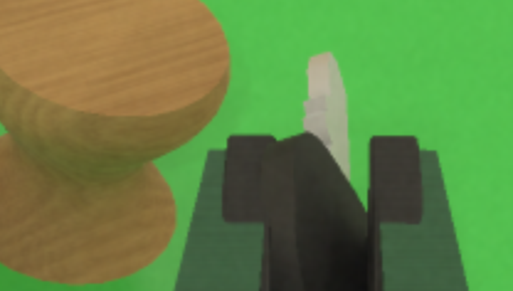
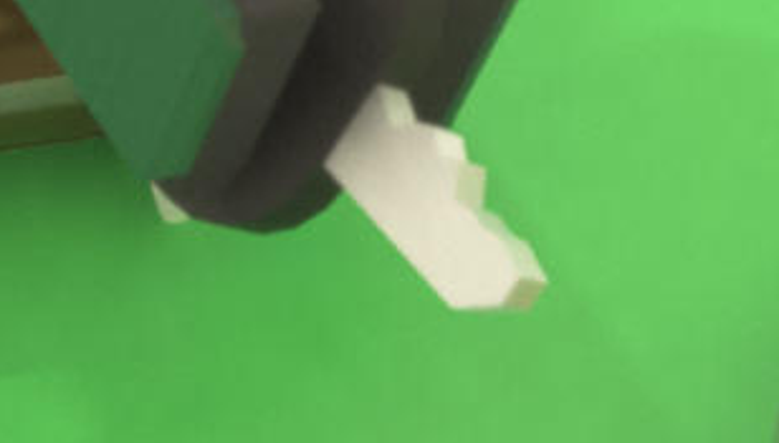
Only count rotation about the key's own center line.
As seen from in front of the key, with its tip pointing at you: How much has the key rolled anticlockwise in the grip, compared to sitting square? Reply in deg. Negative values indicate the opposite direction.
-24

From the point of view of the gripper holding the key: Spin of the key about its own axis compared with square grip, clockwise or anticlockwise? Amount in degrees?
24° anticlockwise

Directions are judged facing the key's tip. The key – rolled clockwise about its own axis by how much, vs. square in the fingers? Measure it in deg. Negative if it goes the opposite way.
24

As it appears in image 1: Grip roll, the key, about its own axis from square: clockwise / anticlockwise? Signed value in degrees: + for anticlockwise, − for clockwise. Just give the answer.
24
